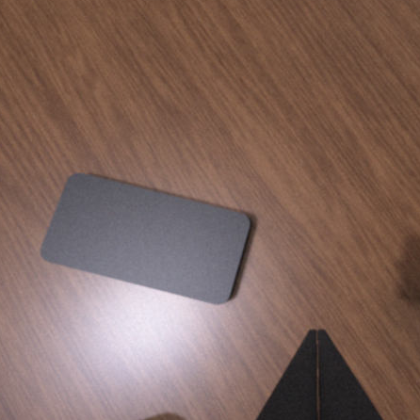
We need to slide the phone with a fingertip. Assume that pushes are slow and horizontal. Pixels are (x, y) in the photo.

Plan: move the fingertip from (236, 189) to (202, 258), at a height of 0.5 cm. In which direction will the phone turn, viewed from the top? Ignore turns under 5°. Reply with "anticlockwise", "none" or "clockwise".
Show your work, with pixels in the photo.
In the photo, it goes mostly down.
The center of mass is at (149, 237).
The push's line passes right of the center of mass.
Pushing down, right of the center of mass, turns it clockwise.
Answer: clockwise
